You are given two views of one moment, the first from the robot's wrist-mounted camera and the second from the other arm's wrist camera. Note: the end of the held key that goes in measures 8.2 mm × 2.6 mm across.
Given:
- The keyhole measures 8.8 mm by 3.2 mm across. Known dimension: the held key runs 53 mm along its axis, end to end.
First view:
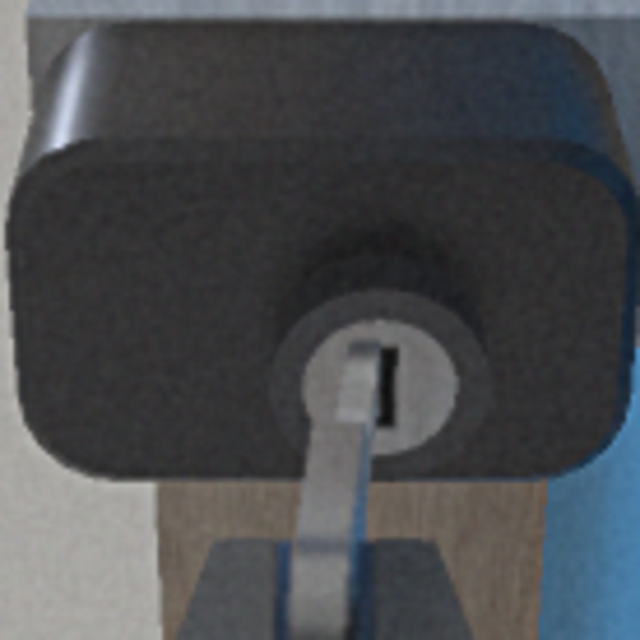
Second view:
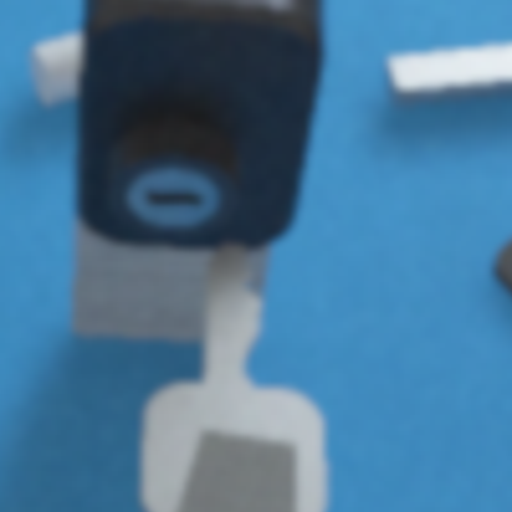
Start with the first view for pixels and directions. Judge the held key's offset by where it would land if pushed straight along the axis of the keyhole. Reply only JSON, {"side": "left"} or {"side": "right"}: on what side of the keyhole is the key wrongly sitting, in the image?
{"side": "left"}

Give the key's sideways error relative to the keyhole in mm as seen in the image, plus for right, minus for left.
-1.2 mm

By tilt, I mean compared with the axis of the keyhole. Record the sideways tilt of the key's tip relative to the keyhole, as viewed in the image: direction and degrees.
Right, 4°

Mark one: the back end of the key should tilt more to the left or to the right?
right

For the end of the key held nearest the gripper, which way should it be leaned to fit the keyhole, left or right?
right

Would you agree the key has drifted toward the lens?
Yes

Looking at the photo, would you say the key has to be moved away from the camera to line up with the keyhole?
Yes

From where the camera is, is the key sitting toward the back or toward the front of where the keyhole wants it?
front
